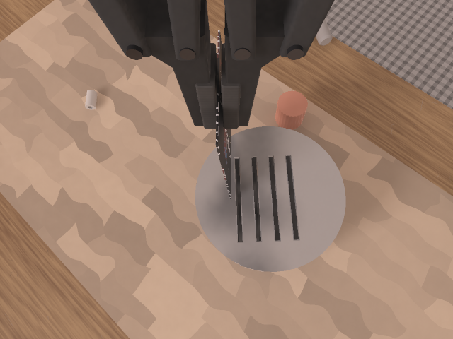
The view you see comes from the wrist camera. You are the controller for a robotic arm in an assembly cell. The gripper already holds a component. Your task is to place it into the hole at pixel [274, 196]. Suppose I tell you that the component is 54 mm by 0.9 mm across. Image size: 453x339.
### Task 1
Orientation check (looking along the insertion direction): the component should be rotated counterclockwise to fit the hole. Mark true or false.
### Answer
True
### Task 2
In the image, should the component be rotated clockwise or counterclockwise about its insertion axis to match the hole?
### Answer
counterclockwise
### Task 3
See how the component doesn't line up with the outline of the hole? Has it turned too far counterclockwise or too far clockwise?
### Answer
clockwise
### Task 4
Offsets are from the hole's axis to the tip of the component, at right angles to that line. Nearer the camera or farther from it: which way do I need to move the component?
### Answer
Nearer the camera.
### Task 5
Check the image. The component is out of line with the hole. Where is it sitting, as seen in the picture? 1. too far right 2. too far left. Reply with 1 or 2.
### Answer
2
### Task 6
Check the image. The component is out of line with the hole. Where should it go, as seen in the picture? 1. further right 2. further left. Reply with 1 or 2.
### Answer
1
